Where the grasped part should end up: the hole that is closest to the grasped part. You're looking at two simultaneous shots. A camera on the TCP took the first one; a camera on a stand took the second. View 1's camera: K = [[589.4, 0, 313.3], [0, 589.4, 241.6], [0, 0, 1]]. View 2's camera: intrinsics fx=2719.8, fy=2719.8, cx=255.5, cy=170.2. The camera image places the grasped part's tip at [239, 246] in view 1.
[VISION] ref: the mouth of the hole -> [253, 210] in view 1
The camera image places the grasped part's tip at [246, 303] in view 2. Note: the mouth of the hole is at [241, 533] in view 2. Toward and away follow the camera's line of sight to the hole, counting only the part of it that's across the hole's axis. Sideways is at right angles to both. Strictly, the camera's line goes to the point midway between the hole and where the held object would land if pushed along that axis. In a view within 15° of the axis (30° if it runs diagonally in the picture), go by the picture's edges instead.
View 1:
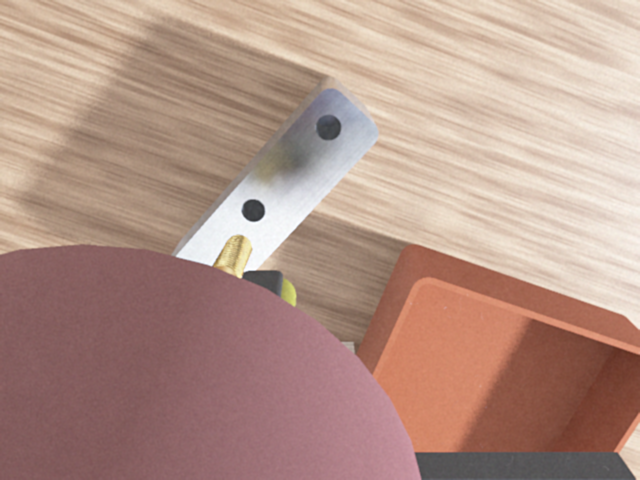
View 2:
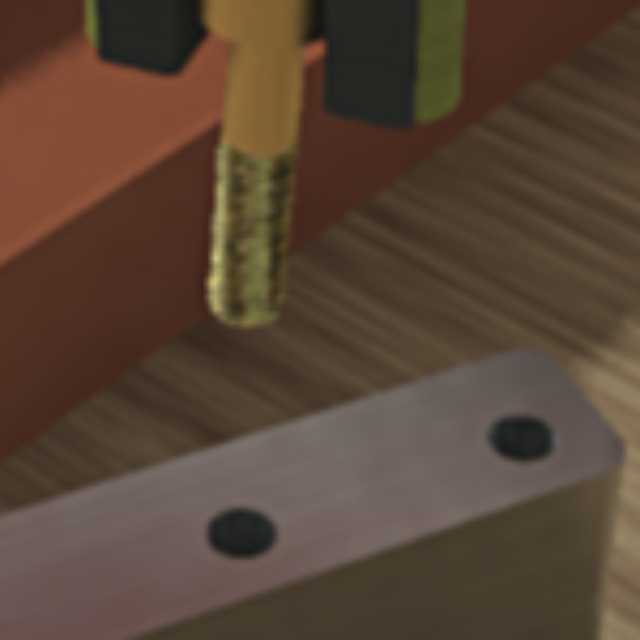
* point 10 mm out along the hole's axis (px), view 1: [249, 219]
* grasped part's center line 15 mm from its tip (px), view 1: [228, 267]
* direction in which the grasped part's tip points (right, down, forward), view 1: [0.06, -0.35, 0.94]
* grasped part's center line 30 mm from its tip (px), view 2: [264, 79]
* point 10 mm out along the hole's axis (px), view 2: [243, 470]
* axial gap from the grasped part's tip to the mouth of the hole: 34.7 mm
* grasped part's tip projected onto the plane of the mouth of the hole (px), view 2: [241, 534]
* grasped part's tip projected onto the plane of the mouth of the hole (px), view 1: [253, 210]
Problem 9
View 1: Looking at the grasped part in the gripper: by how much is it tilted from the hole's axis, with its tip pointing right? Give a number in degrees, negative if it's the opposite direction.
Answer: +3
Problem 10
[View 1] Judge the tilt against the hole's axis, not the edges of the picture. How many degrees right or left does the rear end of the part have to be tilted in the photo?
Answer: 3° right.
